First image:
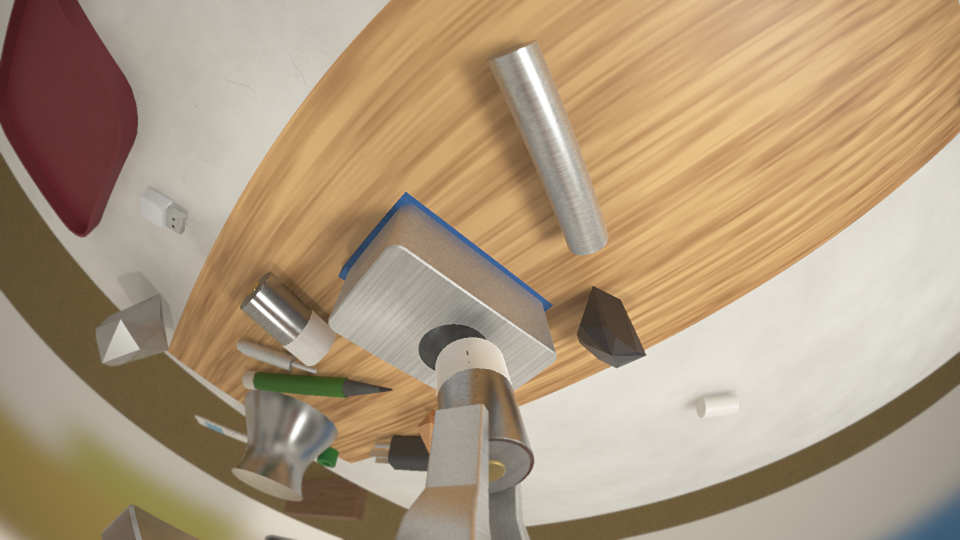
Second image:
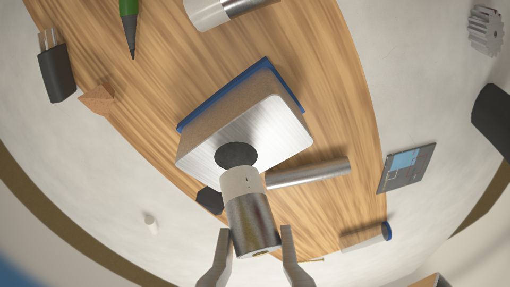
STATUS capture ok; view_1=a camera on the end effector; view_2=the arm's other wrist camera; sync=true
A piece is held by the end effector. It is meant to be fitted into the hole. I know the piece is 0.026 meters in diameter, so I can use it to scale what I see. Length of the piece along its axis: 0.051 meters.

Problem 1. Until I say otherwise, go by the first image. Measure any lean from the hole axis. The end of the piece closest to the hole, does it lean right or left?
It leans left.
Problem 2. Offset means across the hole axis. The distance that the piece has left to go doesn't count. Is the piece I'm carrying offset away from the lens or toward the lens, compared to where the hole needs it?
It's offset toward the lens.
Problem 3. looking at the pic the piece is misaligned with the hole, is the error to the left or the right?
to the right
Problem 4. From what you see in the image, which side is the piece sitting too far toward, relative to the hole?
The right
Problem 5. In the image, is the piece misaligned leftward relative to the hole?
No
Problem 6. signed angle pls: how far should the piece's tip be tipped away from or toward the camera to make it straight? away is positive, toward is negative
-11°
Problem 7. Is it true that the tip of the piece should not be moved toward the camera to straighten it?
No
